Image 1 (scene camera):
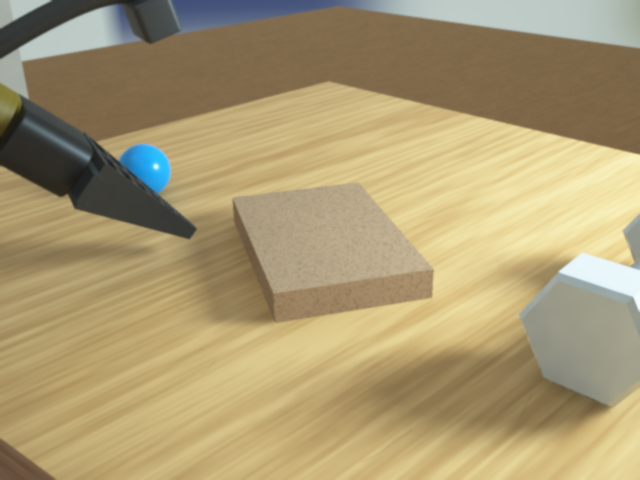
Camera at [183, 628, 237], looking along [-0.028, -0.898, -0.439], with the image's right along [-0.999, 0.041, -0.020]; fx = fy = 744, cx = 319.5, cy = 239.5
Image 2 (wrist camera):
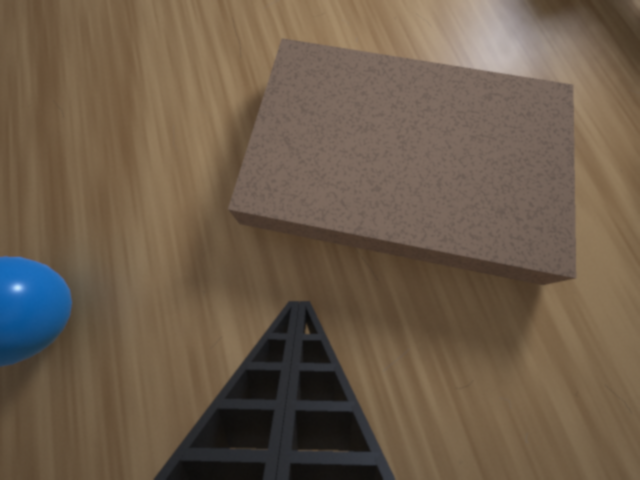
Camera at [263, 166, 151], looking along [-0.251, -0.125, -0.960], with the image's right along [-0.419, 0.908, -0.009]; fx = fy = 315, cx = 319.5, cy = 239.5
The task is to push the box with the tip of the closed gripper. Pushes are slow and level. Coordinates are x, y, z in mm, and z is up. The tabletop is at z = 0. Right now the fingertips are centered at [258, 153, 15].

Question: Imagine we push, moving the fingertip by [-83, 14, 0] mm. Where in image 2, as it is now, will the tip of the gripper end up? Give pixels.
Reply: [399, 162]

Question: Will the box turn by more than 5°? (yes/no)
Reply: no
